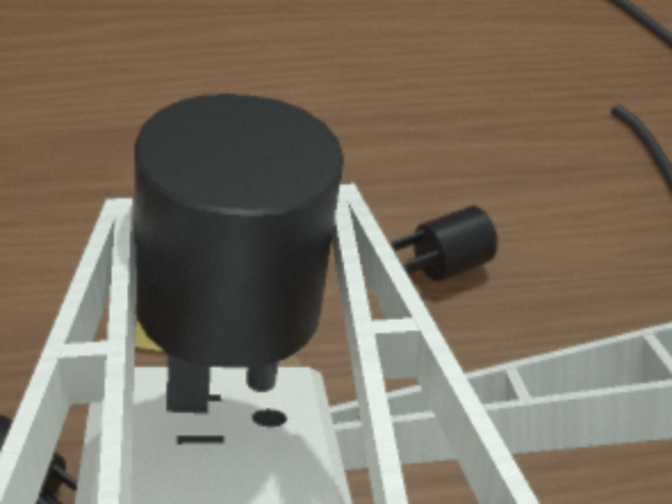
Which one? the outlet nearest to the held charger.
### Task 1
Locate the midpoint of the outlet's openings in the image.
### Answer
[232, 417]
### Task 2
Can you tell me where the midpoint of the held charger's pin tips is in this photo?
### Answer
[223, 380]
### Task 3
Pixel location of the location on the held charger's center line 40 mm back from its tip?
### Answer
[238, 180]
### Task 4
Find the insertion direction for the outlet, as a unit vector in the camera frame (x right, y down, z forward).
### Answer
[-0.07, 0.93, 0.36]
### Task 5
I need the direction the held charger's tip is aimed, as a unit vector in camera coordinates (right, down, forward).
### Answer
[-0.11, 0.75, 0.65]
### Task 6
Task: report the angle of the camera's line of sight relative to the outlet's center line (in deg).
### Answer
59 degrees
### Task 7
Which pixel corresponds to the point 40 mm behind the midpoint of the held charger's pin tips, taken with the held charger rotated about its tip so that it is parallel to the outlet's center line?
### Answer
[233, 134]
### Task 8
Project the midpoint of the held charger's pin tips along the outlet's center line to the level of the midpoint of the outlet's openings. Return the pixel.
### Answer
[221, 414]
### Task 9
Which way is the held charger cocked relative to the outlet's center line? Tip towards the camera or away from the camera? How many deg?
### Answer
Away, 20 degrees
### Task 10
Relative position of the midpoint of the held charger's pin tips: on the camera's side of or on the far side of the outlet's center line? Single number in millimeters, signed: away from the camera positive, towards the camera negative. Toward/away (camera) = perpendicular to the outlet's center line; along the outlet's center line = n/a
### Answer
1
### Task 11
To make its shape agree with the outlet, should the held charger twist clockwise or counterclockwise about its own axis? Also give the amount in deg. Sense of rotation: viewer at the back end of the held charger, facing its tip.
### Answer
Counterclockwise, 4 degrees
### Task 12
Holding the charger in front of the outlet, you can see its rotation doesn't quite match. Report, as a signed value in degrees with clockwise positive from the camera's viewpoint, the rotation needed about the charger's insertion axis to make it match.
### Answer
-4 degrees
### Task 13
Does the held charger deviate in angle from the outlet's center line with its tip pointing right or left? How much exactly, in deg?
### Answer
Left, 1 degree
